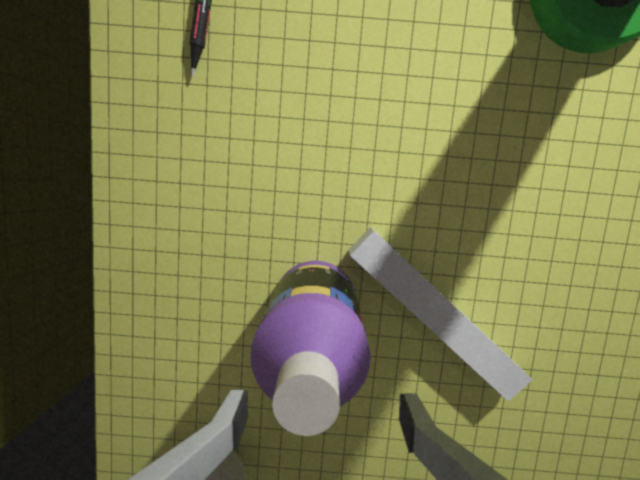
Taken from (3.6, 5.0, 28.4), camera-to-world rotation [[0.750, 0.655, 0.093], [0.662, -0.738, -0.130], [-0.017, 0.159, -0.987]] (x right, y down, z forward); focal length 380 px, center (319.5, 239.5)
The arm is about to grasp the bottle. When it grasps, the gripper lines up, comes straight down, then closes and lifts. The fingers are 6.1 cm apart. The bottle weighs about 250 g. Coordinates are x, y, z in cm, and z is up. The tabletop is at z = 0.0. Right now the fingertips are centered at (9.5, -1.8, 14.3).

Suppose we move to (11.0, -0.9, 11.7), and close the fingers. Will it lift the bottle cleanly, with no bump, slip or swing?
No.

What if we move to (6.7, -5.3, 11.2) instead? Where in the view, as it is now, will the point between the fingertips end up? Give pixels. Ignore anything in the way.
(232, 381)

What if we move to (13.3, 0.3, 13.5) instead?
(422, 414)

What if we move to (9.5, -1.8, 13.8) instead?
(323, 397)

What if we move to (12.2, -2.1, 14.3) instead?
(366, 449)

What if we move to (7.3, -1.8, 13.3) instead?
(283, 358)

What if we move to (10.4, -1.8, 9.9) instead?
(336, 365)

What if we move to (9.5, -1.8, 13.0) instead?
(323, 387)
